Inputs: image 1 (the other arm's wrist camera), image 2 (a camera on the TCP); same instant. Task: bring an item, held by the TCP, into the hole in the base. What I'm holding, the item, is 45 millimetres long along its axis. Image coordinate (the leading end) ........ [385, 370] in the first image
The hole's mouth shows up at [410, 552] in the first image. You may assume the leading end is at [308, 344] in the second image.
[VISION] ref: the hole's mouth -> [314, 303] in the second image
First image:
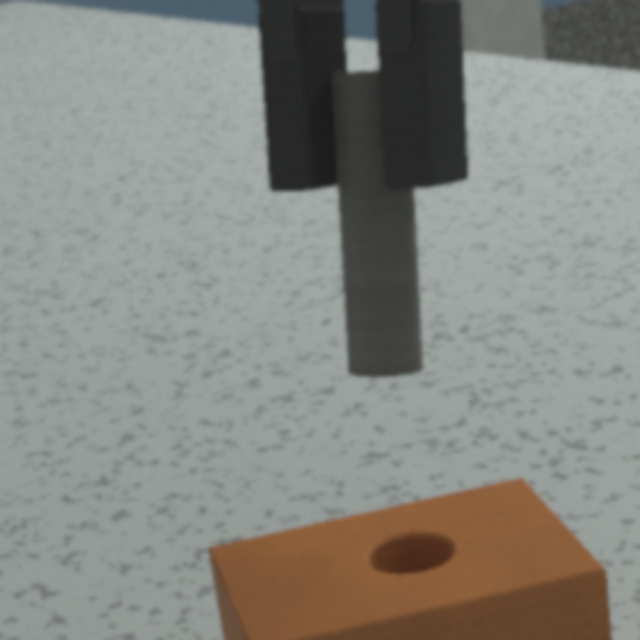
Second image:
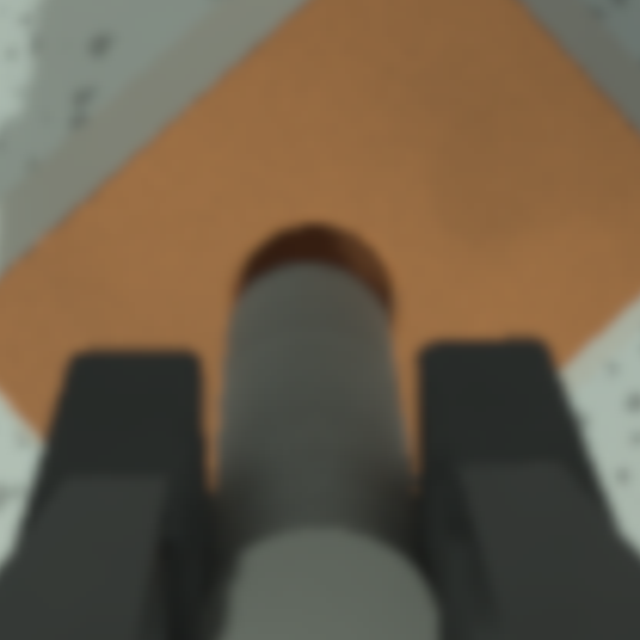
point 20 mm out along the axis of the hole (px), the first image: [395, 438]
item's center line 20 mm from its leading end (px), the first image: [378, 240]
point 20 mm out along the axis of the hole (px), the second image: [310, 331]
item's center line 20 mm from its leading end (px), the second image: [312, 449]
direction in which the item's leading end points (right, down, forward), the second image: [-0.08, -0.08, 0.99]
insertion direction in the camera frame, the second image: [-0.05, 0.11, 0.99]
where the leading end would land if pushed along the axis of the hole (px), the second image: [315, 297]
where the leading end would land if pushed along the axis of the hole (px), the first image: [408, 553]
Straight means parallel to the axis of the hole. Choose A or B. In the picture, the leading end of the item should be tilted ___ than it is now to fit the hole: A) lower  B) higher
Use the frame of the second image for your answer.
A
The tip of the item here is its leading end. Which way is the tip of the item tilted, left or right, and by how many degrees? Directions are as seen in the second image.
Left, 1.7 degrees
